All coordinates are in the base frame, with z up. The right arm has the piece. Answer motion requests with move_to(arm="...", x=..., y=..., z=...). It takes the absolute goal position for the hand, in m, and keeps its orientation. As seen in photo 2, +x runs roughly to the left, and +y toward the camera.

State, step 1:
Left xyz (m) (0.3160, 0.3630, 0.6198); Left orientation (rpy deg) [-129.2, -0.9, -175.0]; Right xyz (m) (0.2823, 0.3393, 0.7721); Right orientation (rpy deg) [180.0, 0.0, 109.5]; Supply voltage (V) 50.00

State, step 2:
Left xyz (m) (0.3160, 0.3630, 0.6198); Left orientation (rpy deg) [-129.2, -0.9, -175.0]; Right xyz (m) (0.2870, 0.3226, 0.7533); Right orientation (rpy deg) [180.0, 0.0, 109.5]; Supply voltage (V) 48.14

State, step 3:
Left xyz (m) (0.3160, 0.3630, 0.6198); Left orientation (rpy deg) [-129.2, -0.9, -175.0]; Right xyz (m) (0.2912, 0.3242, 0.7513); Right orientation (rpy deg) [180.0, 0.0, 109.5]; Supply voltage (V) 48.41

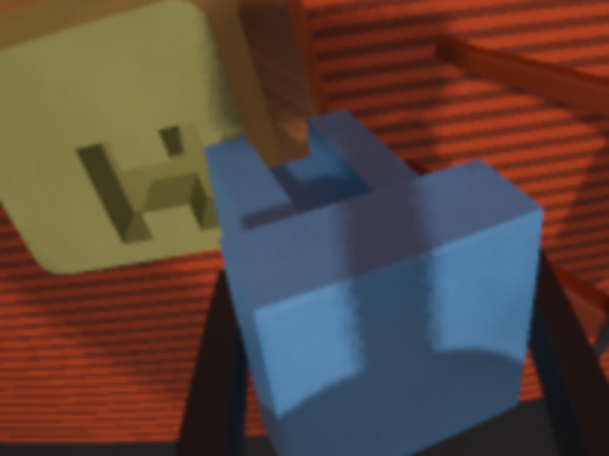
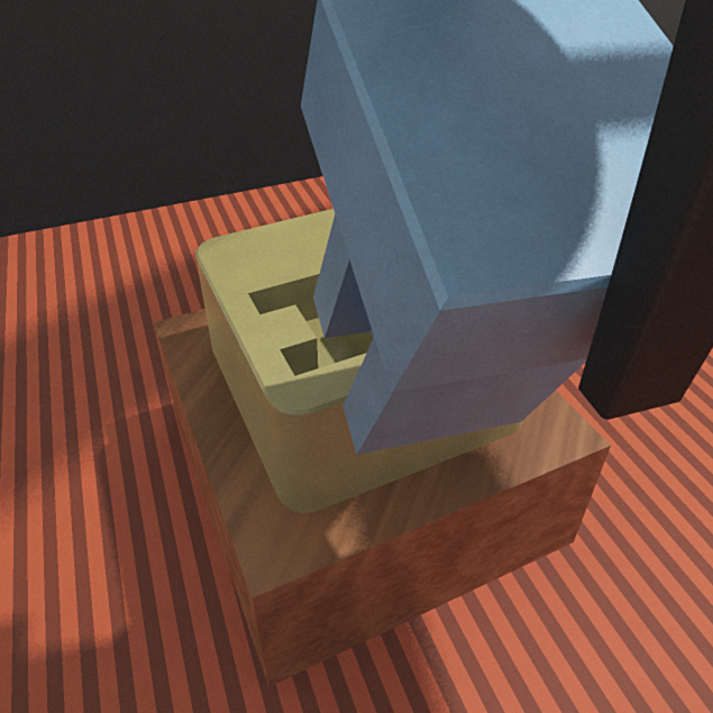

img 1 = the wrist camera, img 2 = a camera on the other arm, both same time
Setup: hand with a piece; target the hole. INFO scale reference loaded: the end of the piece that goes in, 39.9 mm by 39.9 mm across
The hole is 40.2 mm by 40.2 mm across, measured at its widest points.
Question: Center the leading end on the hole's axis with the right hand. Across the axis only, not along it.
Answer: move_to(arm="right", x=0.3130, y=0.2869, z=0.7513)
